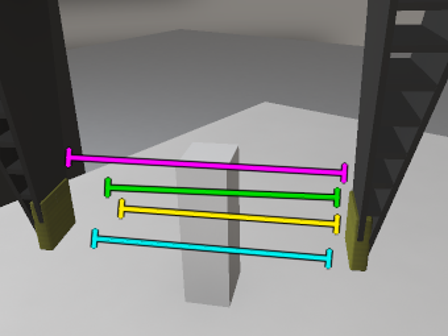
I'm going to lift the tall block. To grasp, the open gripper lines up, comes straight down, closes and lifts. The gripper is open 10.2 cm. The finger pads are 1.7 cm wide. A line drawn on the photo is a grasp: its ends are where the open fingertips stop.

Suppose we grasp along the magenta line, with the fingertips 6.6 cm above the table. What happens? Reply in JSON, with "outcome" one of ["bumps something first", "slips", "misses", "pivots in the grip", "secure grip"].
{"outcome": "misses"}
